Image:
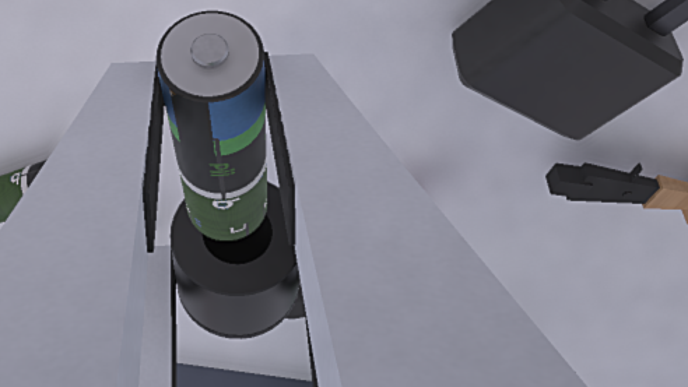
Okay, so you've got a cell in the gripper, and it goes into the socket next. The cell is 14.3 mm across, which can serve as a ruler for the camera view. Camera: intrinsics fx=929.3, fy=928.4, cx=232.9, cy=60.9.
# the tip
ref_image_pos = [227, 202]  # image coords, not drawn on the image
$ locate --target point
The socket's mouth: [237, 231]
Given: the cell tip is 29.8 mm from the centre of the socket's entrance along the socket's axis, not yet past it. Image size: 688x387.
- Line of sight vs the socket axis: 27°
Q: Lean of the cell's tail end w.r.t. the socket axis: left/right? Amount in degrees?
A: 2° left
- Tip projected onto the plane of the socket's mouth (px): [229, 274]
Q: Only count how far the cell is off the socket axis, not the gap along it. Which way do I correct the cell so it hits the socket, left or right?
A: right
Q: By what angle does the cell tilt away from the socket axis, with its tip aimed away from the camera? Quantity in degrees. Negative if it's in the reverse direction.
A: 6
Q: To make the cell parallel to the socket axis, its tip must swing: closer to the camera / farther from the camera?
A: Closer
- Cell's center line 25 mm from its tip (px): [219, 139]
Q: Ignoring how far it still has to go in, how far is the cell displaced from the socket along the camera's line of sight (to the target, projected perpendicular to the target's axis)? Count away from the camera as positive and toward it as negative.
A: -10 mm
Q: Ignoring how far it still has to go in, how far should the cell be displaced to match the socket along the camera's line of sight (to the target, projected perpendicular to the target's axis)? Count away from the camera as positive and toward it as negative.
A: +10 mm
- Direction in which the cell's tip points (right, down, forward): [0.04, 0.52, 0.85]
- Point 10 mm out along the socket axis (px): [236, 208]
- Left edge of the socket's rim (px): [202, 232]
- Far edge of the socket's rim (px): [236, 200]
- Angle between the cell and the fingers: 53°
